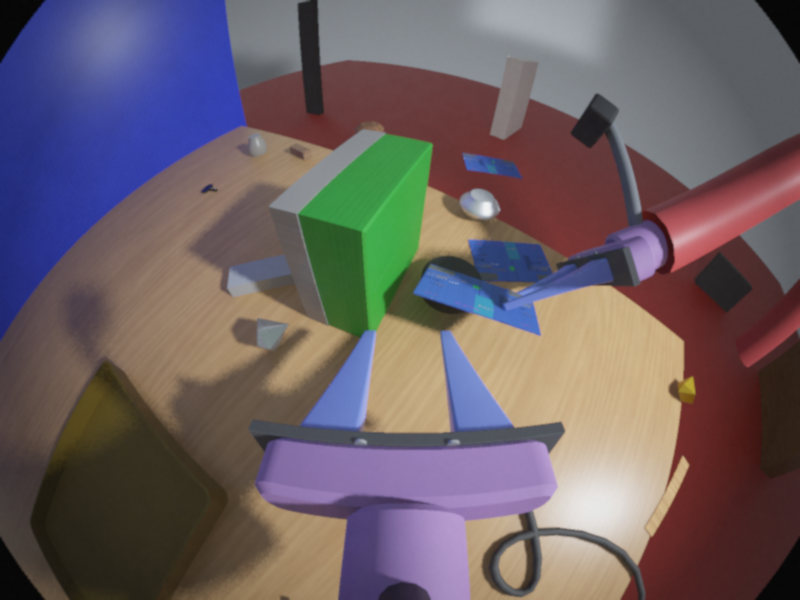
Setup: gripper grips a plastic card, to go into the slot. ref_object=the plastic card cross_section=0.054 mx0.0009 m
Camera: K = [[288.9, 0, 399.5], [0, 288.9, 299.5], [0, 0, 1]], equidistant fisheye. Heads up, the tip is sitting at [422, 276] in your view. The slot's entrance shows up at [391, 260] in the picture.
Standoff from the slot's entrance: 21.1 mm
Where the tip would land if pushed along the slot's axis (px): [395, 267]
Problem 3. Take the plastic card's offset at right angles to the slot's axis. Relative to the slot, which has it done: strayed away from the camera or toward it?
away
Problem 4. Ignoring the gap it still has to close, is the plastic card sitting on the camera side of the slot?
No
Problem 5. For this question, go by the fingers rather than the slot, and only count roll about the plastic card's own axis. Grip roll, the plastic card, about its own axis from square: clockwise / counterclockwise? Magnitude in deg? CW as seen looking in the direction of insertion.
Counterclockwise, 24°
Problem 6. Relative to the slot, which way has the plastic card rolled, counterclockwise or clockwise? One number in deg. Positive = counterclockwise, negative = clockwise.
-26
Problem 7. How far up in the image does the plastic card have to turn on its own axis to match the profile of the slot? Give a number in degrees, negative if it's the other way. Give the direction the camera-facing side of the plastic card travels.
-26
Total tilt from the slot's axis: 1°
